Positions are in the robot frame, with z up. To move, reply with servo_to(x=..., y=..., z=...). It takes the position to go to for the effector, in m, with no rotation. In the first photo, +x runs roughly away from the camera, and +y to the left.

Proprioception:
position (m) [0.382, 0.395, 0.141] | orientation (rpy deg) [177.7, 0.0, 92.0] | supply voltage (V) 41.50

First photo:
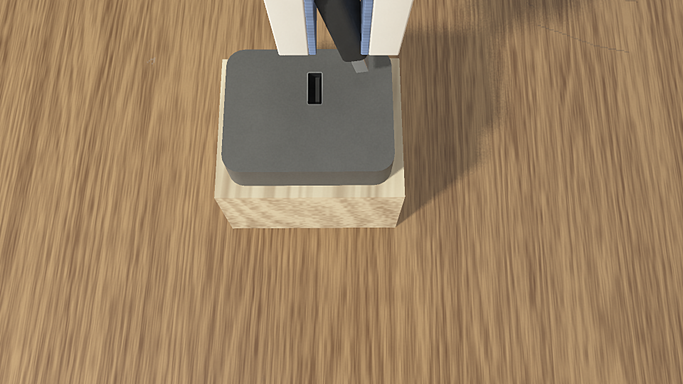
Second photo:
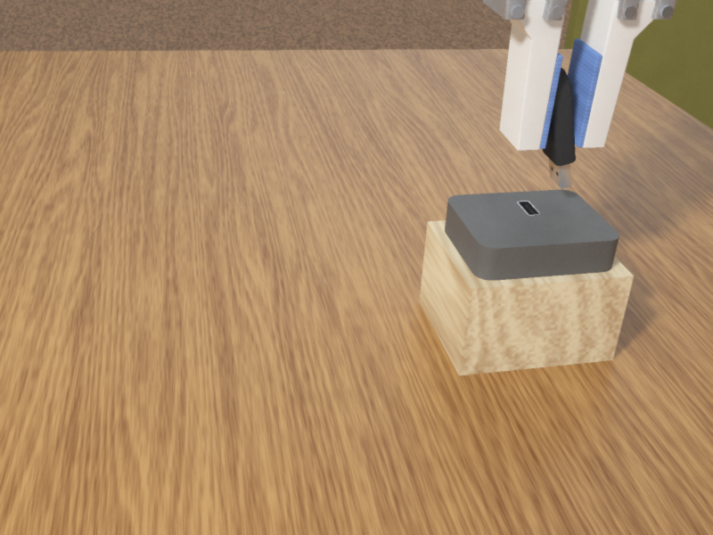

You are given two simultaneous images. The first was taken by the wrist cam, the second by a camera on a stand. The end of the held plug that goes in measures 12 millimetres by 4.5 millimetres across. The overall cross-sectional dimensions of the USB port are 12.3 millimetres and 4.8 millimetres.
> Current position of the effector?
[0.382, 0.395, 0.141]

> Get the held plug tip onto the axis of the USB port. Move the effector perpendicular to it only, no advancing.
servo_to(x=0.373, y=0.411, z=0.141)

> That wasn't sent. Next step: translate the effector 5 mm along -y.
servo_to(x=0.382, y=0.390, z=0.141)
